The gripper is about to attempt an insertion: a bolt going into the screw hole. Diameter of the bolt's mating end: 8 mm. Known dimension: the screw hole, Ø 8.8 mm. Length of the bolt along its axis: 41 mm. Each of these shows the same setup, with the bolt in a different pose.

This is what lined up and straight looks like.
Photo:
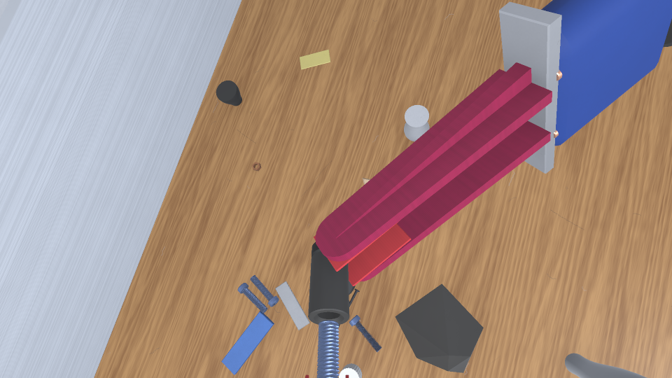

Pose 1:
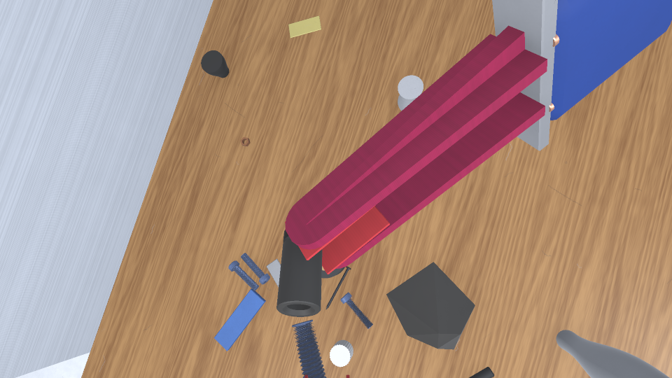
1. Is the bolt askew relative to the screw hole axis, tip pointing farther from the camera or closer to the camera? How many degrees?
18° closer
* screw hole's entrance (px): (298, 310)
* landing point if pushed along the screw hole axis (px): (302, 310)
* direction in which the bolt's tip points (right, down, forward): [-0.25, -0.92, 0.29]

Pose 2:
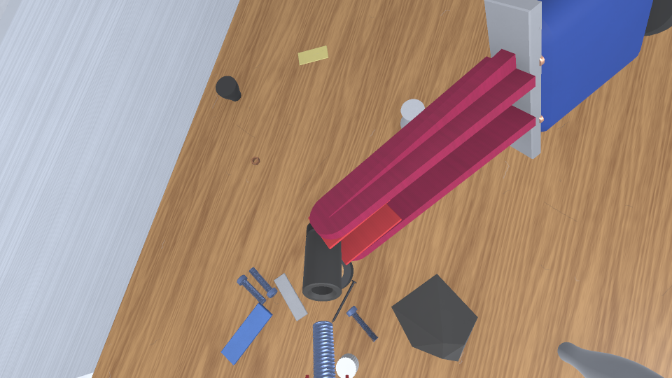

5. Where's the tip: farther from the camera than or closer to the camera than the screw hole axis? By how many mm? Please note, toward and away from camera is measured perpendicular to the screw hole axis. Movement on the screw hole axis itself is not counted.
1.3 mm farther

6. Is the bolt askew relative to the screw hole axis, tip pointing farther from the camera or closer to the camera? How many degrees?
2° farther
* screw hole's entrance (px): (322, 293)
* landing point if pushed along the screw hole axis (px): (323, 294)
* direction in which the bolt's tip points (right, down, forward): [-0.05, -0.72, 0.69]

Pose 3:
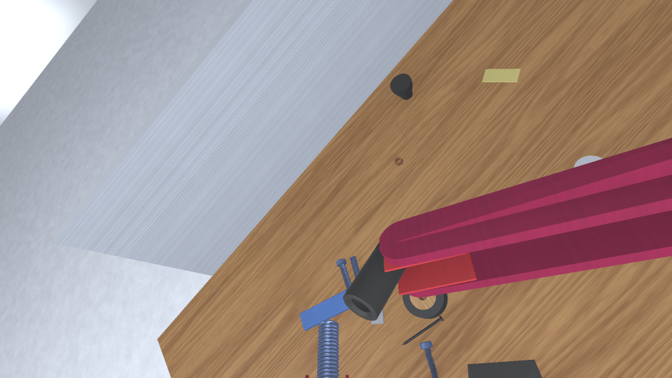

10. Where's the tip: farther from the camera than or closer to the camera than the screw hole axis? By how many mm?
2.0 mm closer

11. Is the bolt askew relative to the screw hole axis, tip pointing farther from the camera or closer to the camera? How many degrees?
8° farther
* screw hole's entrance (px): (359, 308)
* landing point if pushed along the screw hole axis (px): (346, 297)
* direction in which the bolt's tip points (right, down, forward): [0.01, -0.75, 0.66]

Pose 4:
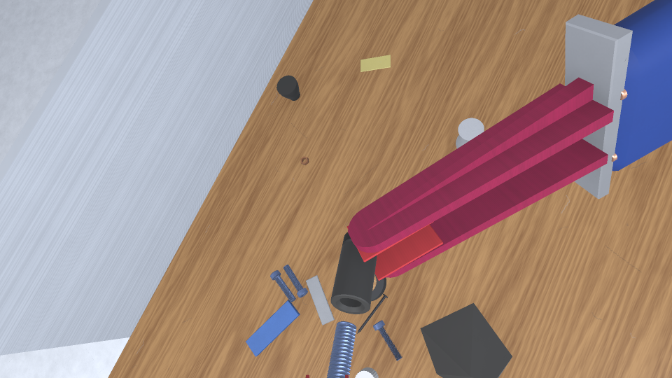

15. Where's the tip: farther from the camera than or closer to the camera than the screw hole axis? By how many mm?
0.0 mm

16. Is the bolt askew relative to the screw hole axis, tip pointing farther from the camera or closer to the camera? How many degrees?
0°
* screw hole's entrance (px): (350, 305)
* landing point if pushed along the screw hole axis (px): (350, 305)
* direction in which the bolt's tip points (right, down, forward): [0.19, -0.72, 0.66]

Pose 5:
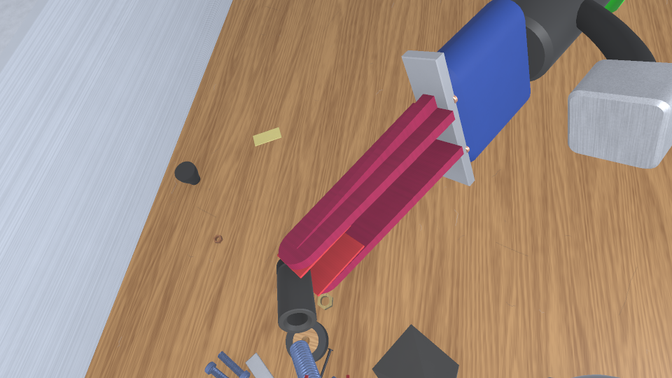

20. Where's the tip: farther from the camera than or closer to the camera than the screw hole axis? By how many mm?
5.6 mm farther

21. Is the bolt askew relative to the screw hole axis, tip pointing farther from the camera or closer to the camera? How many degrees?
17° farther
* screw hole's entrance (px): (297, 322)
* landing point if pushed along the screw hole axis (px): (297, 330)
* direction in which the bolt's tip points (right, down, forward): [-0.32, -0.28, 0.90]

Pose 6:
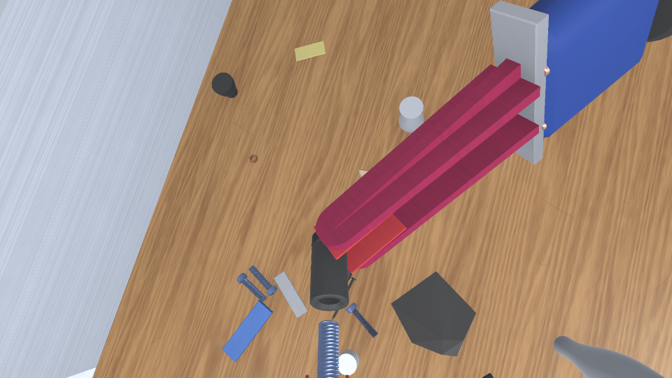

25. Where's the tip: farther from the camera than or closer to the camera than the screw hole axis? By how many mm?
4.1 mm closer

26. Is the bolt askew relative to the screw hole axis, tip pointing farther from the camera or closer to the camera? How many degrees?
2° farther
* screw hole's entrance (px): (329, 303)
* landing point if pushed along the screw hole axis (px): (328, 299)
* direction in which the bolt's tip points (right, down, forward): [0.01, -0.75, 0.66]
